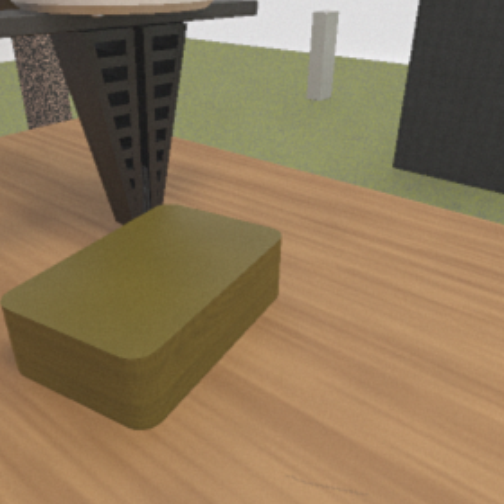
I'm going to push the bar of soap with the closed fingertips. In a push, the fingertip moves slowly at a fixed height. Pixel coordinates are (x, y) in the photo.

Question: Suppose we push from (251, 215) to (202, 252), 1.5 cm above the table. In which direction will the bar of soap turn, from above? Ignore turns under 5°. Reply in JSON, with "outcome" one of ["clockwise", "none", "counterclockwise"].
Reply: {"outcome": "none"}
